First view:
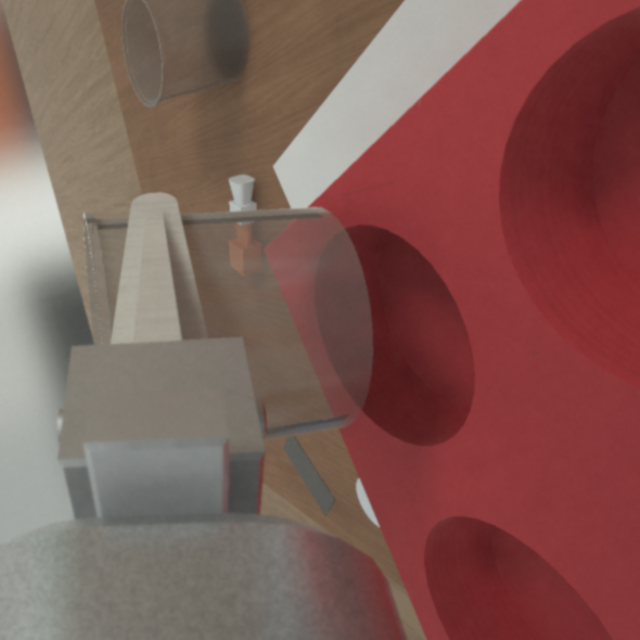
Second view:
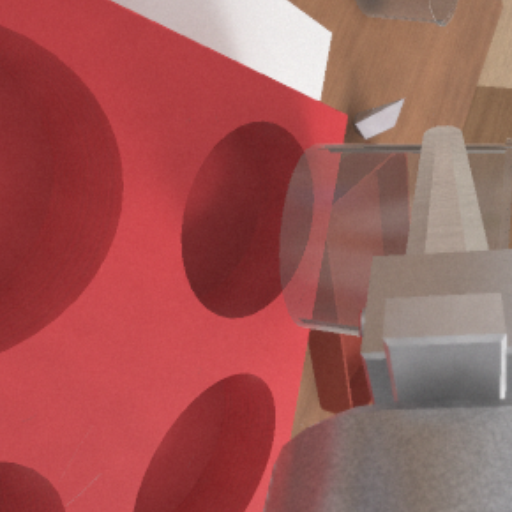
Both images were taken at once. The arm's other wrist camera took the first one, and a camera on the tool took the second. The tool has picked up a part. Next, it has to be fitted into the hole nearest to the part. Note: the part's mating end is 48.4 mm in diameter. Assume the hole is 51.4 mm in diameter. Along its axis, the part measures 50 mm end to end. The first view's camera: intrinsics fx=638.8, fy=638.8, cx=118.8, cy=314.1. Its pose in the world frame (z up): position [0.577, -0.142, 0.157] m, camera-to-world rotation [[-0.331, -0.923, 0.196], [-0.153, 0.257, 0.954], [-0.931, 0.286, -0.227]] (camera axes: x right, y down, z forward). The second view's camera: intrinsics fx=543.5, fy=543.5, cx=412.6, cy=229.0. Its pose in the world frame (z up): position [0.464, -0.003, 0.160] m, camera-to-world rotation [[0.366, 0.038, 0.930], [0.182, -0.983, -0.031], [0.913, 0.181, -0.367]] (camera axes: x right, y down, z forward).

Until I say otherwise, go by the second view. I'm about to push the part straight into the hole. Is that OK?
Not yet. Swing the part's back end 8° down in the image and 12° toward the camera, pivoting on its leading end. Shift the part 8 mm toward the camera. Then guide it straight in.
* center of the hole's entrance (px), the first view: [382, 336]
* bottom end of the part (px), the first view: [320, 317]
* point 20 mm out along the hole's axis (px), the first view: [305, 363]
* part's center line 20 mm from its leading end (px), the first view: [232, 327]
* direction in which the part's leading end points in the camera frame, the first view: [0.99, -0.11, 0.07]
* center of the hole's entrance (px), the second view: [258, 221]
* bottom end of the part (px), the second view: [316, 235]
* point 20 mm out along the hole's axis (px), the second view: [323, 235]
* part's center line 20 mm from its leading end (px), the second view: [389, 241]
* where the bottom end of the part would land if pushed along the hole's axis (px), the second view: [276, 227]
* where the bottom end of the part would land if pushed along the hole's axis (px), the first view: [369, 301]
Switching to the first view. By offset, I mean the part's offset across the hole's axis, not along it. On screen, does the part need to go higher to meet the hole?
No
